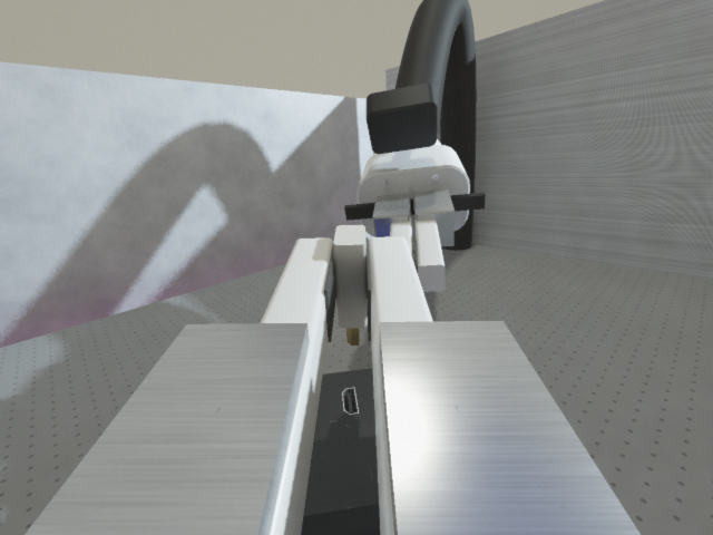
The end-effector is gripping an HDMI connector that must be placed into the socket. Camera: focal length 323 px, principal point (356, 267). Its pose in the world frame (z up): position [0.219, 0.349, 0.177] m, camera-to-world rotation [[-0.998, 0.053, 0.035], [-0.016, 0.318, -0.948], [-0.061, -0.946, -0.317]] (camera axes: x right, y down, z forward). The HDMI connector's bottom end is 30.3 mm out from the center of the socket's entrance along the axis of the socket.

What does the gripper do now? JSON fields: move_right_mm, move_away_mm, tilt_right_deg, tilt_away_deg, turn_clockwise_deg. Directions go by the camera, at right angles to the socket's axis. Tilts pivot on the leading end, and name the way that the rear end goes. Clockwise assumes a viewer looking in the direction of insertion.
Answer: {"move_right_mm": -3.4, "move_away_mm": -0.2, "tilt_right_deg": -2, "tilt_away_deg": 9, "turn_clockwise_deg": -8}

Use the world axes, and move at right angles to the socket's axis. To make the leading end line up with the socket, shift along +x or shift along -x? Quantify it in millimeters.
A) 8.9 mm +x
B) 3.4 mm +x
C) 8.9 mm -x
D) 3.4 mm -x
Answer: B

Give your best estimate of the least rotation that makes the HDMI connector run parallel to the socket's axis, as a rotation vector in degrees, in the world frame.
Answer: [9, 2, 0]

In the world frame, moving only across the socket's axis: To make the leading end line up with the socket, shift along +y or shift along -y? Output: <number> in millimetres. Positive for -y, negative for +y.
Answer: -0.4

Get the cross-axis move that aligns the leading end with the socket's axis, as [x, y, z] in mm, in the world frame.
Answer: [3.4, 0.4, 0.0]

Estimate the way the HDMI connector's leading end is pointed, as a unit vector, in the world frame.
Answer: [0.04, -0.16, -0.99]
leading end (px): (353, 333)
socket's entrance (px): (349, 400)
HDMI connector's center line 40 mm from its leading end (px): (350, 234)
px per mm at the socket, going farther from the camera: 1.7
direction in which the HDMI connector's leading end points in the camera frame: [0.02, 0.89, 0.46]
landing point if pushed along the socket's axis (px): (358, 399)
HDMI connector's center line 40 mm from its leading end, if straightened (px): (345, 229)
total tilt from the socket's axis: 9 deg
